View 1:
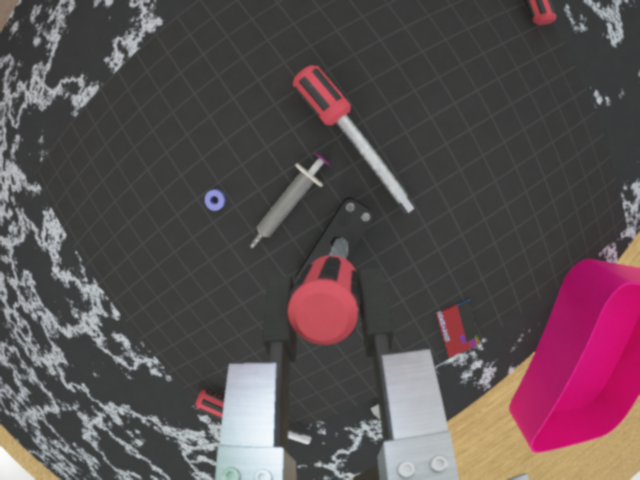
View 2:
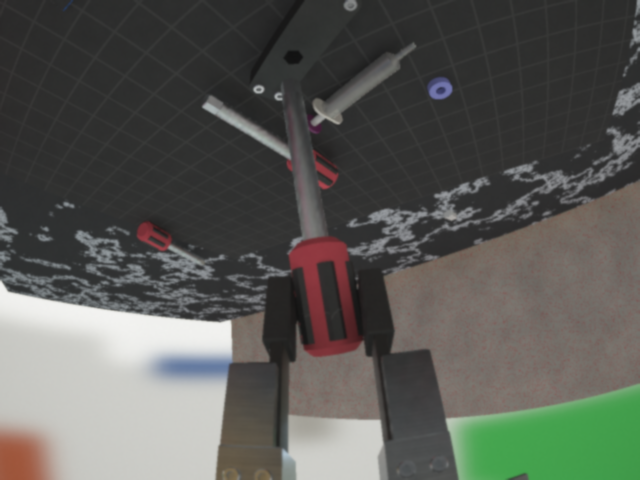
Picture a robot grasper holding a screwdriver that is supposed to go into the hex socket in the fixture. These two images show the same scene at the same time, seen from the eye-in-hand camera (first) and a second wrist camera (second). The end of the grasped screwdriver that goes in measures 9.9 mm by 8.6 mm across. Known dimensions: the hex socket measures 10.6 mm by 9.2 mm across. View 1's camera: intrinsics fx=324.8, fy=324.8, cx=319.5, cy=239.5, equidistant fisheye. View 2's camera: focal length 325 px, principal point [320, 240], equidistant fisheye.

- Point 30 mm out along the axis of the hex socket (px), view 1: [338, 256]
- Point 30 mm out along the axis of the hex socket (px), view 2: [295, 94]
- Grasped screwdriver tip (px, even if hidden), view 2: [290, 83]
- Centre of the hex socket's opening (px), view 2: [293, 57]
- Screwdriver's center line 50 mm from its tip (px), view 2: [304, 170]
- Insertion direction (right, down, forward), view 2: [-0.09, -0.92, 0.37]
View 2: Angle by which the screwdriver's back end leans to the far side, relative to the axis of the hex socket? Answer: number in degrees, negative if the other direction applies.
6
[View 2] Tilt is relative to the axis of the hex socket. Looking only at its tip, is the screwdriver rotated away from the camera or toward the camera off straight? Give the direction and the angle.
Toward the camera, 6°
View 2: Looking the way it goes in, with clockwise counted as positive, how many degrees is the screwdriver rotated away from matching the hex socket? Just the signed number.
-18
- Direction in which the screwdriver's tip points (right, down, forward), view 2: [-0.16, -0.95, 0.27]
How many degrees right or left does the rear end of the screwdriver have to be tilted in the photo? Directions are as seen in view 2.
4° left.
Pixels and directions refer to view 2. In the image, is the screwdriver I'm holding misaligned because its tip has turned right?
No
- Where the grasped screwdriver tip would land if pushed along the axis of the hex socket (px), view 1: [340, 237]
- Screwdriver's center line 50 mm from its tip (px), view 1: [336, 261]
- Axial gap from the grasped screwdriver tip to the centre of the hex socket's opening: 16.8 mm
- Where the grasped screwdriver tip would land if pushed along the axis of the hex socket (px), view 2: [289, 63]
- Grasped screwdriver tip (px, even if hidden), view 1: [341, 244]
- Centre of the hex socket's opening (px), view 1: [337, 242]
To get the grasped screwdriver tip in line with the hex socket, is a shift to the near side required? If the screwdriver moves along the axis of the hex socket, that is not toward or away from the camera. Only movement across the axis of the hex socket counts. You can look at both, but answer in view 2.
Yes
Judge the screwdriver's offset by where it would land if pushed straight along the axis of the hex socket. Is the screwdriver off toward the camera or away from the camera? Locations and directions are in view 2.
away from the camera
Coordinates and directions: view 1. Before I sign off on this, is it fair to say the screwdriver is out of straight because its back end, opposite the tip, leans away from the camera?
No
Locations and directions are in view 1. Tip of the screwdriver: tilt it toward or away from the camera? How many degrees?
Toward, 6°
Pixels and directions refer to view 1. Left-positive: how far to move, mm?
2.7 mm
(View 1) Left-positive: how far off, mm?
-2.7 mm
